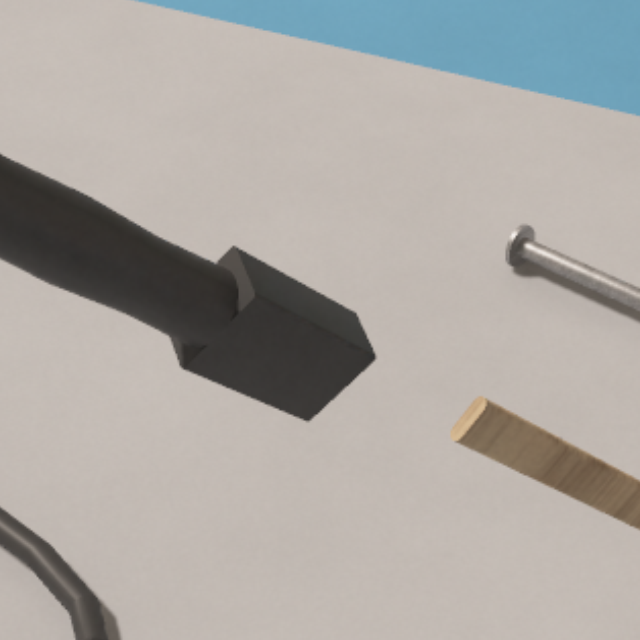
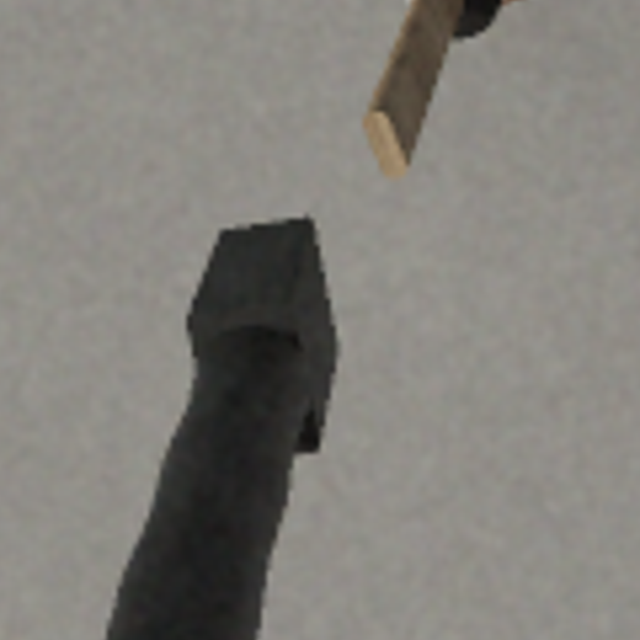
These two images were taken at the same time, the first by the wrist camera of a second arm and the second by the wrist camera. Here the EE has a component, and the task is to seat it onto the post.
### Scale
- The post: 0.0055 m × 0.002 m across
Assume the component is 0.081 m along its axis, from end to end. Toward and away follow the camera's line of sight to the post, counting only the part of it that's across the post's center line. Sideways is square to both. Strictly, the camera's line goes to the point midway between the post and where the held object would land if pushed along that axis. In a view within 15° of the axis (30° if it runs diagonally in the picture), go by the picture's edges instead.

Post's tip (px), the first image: (468, 418)
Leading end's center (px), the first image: (332, 368)
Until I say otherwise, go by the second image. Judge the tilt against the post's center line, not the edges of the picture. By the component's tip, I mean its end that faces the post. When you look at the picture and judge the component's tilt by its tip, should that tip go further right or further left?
The tip should go further right.
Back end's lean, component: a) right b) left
a
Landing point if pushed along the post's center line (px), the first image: (409, 406)
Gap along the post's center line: 11 mm
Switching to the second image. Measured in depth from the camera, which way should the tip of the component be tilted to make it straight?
Toward the camera
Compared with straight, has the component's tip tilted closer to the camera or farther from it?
Farther from the camera.
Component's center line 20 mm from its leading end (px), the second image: (246, 407)
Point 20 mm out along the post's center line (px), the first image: (321, 344)
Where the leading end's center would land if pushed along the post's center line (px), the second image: (305, 230)
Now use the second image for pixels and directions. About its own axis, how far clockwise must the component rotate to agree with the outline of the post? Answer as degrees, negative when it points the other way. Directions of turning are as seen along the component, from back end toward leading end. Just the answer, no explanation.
-11
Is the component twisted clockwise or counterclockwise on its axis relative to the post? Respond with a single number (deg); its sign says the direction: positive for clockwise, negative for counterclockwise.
11
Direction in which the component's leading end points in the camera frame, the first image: [0.57, 0.19, 0.80]
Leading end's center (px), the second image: (279, 291)
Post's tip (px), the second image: (385, 145)
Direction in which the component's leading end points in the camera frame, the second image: [0.09, -0.25, 0.96]
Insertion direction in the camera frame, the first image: [0.63, 0.23, 0.74]
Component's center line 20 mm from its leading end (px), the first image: (175, 291)
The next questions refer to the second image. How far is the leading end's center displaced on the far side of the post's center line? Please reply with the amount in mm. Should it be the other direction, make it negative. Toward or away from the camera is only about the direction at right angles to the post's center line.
9
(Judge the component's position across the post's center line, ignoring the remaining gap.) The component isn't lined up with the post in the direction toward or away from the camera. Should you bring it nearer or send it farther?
Nearer
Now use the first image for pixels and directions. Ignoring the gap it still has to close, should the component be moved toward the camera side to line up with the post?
Yes
